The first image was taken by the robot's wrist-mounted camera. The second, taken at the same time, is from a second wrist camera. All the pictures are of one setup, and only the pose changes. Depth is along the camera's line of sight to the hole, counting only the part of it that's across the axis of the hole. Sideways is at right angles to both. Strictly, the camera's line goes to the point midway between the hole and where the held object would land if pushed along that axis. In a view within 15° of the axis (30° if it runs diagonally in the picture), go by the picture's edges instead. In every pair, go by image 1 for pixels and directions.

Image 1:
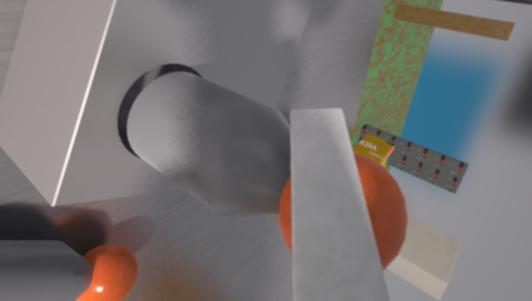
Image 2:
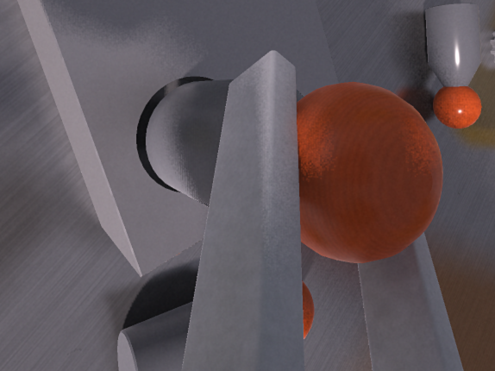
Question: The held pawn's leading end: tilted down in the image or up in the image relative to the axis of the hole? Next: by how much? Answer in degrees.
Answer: 0°

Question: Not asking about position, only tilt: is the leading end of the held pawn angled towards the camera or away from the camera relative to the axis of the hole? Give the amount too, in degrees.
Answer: 0°

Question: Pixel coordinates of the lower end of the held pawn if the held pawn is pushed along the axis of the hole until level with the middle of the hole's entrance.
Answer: (169, 115)

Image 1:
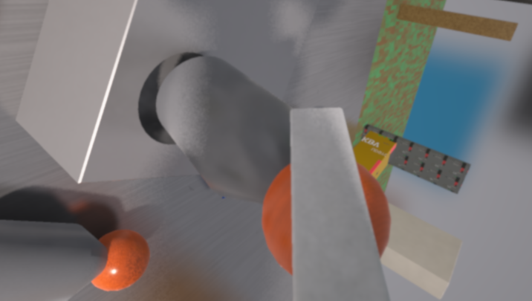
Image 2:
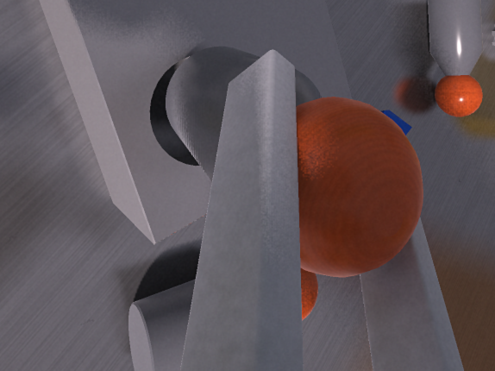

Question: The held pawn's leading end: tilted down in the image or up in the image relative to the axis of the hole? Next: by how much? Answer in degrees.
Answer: 11° up

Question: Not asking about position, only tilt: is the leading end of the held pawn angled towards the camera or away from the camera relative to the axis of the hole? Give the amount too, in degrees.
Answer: 8° away

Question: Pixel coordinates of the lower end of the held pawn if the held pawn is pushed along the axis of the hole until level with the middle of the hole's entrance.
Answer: (194, 95)
